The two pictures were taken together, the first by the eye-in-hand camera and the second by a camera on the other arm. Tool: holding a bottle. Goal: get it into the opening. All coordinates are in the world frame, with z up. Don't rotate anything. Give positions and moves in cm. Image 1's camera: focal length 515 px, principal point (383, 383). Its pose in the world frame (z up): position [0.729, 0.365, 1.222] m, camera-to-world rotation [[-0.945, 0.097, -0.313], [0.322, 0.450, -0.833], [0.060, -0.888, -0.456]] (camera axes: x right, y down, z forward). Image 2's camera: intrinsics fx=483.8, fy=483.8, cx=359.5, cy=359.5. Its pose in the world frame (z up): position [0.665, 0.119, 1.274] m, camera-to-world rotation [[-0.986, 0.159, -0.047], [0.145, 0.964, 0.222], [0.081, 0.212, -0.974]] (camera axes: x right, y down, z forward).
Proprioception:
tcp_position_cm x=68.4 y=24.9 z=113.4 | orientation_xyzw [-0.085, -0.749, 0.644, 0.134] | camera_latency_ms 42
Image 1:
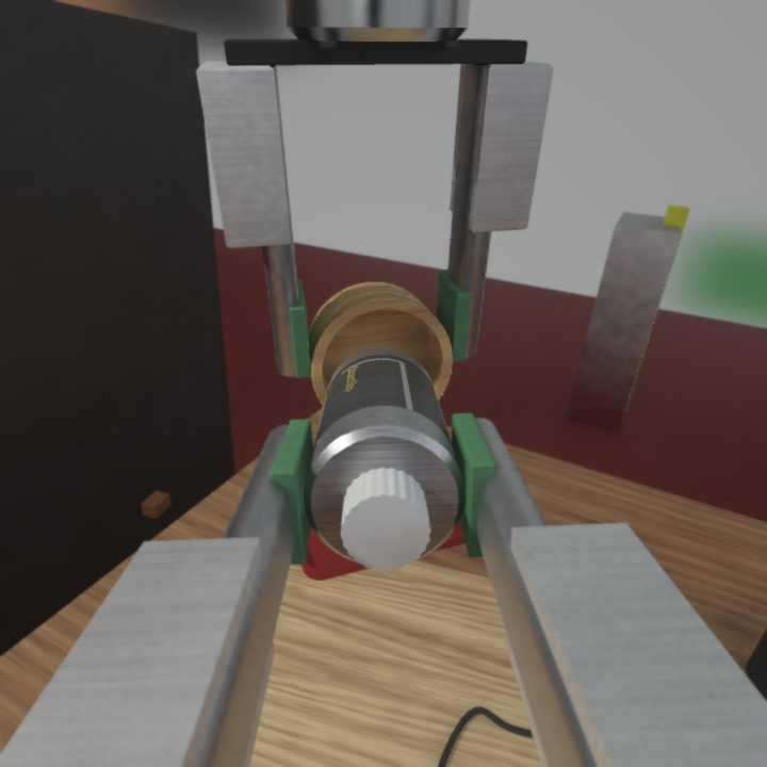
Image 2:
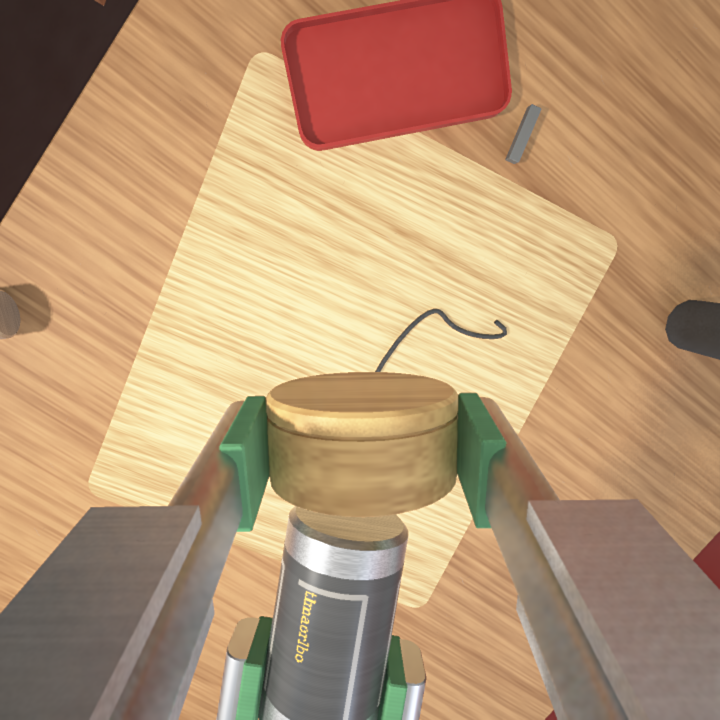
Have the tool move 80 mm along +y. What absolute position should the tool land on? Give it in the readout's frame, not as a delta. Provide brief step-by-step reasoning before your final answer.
Now at x=68.4 y=24.9 z=113.4
Move by x=0.0 y=8.0 z=0.0
x: 68.4 + 0.0 = 68.4
y: 24.9 + 8.0 = 32.9
z: 113.4 + 0.0 = 113.4
Answer: x=68.4 y=32.9 z=113.4
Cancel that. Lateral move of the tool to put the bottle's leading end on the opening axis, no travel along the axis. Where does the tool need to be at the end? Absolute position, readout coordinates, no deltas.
x=68.0 y=24.9 z=113.9
